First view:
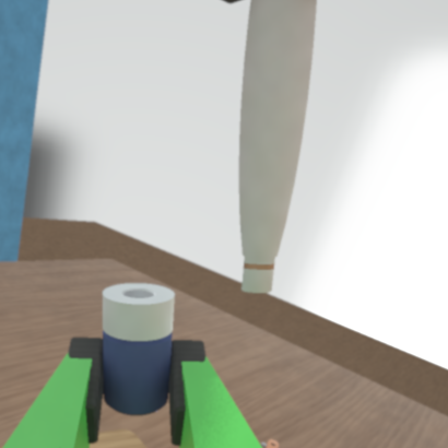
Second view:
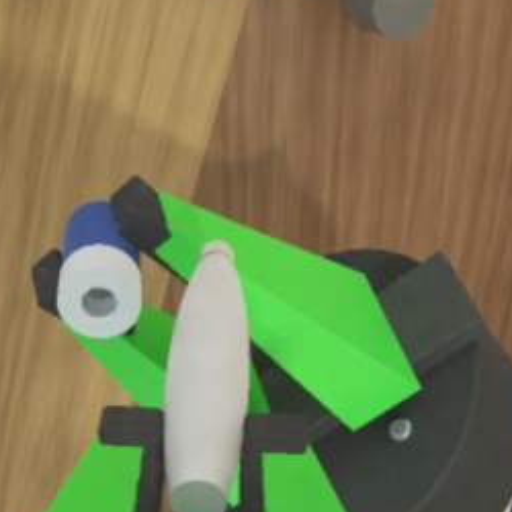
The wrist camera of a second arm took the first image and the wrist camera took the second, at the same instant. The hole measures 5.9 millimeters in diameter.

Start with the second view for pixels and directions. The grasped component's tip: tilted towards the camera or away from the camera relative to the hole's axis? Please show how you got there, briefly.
If it were straight, the grasped component would be seen about 30° from end-on
It's seen about 24° from end-on
Its back end leans 30 - 24 = 6° towards the camera, so its tip points away from the camera
So: Away
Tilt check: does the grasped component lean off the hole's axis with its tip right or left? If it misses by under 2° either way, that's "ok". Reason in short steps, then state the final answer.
Tip at [217, 255]
50 mm back along its center line: [202, 446]
If it were straight, that would be at [249, 481]
The difference has a component of 48.1 px left
At about 8.96 px/mm, that's 48.1 / 8.96 = 5.4 mm
Its back end leans asin(5.4 / 50) = 6° that way, so its tip points right
So: Right
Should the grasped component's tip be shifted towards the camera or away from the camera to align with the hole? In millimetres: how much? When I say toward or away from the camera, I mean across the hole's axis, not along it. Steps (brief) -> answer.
The second view: tip at [217, 255], hole at [99, 303]
The first view: tip at [256, 290], hole at [138, 293]
Let g be the gap along the axis, d the offset away from the second view's camera, and s the offset to the right in the second view
s ≈ 19.3 mm
In the second view it looks -8.8 mm out along the axis: 0.55 g + 0.83 d - 0.1 s = -8.8
In the first view it looks 0.9 mm out along the axis: 0.96 g - 0.22 d - 0.19 s = 0.9
Solving: g = 2.5 mm, d = -9.9 mm
So: 9.9 mm away
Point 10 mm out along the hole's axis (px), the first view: [139, 239]
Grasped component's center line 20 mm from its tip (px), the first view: [267, 169]
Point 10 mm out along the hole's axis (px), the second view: [97, 338]
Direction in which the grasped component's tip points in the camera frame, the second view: [0.04, -0.60, 0.80]
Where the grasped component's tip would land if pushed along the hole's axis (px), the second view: [216, 247]
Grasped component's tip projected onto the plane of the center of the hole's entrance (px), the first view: [254, 304]
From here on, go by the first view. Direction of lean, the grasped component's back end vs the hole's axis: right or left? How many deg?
2° left
